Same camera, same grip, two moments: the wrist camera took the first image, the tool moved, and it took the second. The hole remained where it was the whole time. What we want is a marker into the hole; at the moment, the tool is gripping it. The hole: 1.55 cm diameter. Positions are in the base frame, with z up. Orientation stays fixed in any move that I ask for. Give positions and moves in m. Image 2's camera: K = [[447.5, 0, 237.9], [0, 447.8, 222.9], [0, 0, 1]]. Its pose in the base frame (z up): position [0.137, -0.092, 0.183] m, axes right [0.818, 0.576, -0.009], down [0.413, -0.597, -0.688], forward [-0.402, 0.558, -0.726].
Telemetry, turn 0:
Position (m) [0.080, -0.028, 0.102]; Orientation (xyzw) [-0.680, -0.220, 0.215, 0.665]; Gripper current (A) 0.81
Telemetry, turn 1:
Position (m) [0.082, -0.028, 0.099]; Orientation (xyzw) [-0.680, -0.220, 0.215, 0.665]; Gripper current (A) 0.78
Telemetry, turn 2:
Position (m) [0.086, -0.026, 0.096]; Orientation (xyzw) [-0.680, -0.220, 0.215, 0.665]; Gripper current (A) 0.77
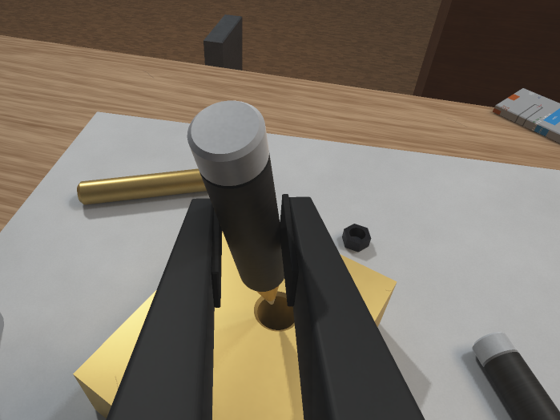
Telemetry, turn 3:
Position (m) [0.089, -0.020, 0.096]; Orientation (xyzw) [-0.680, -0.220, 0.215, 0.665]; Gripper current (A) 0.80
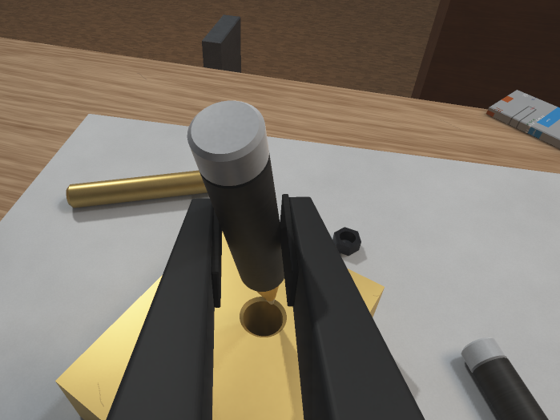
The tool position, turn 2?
[0.086, -0.026, 0.096]
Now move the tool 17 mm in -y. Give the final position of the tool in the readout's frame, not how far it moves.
[0.089, -0.037, 0.096]
